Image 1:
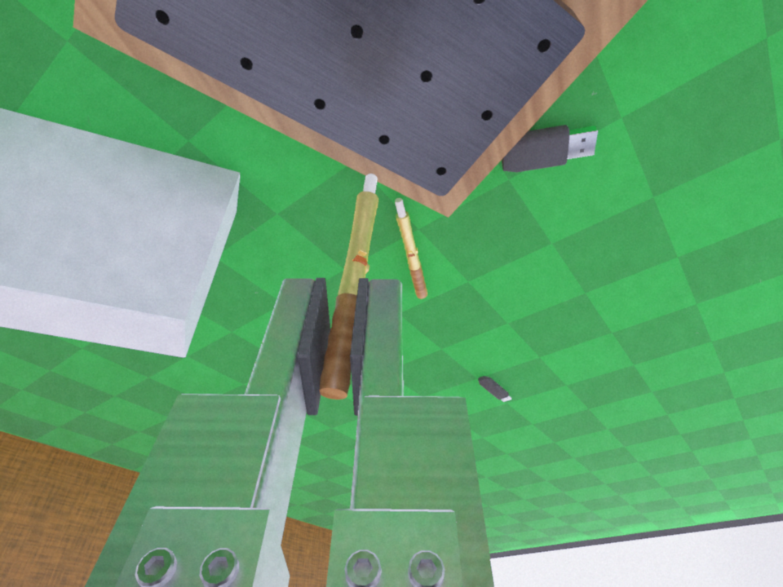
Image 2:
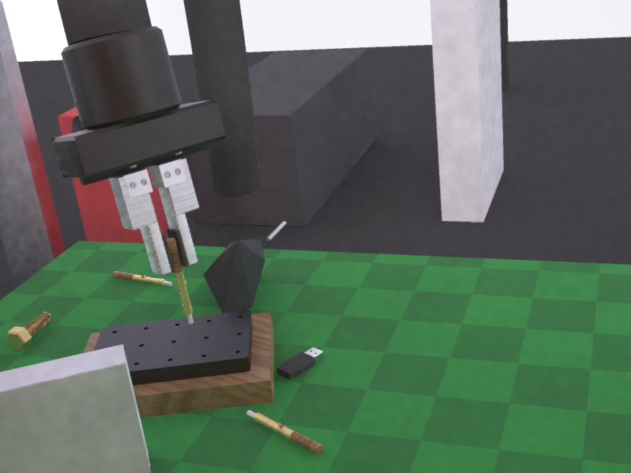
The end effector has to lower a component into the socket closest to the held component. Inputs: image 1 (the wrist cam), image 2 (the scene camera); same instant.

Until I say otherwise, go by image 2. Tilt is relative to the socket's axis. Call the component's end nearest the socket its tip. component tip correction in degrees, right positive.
-3

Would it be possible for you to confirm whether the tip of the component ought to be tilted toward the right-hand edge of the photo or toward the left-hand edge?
It ought to be tilted toward the left-hand edge.

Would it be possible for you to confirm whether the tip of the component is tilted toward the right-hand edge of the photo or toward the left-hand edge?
It is tilted toward the right-hand edge.

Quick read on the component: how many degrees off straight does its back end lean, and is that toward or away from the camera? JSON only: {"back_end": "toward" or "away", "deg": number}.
{"back_end": "toward", "deg": 7}

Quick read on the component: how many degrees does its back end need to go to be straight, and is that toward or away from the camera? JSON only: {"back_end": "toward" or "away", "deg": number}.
{"back_end": "away", "deg": 7}

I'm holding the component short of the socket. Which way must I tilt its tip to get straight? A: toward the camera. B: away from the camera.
A

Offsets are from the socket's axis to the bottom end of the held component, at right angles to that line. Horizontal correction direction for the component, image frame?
right

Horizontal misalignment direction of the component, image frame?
left

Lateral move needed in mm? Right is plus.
5 mm

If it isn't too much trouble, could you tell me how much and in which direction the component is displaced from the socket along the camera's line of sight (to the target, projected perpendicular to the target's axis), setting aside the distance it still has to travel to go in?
2 mm away from the camera

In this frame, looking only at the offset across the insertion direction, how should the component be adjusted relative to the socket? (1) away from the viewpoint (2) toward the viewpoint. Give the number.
2

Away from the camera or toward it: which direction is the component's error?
Away from the camera.
